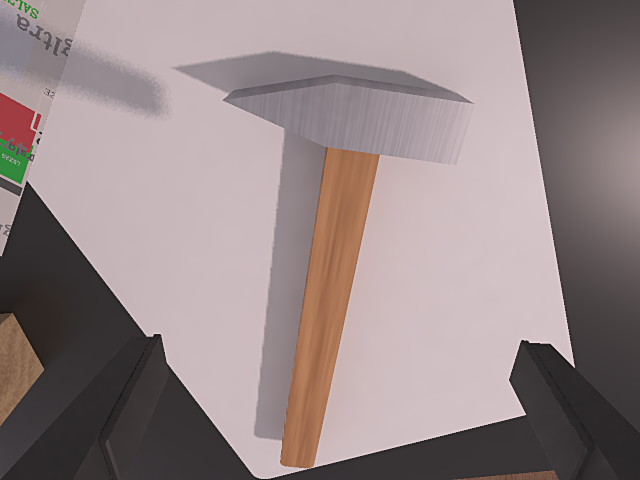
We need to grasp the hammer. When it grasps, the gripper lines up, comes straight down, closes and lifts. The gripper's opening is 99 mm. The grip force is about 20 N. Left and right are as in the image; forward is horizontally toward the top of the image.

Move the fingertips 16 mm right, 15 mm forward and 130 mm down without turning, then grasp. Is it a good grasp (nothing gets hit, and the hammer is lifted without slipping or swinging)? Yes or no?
Yes

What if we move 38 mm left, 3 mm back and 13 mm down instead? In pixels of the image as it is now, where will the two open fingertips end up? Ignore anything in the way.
(59, 330) and (374, 335)

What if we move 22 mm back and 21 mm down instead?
(196, 358) and (476, 363)

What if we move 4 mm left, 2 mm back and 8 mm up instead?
(140, 381) and (508, 387)
